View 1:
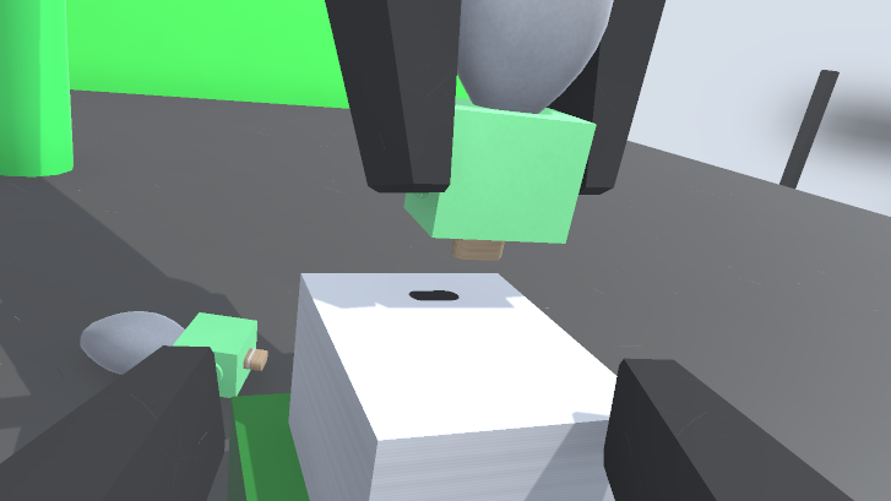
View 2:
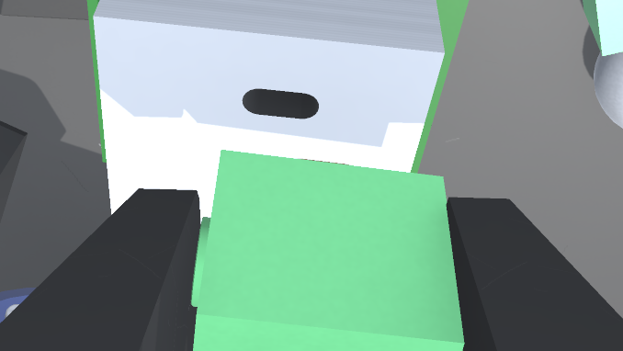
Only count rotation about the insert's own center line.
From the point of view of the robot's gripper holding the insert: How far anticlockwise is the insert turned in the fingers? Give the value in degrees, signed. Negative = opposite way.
-8.4
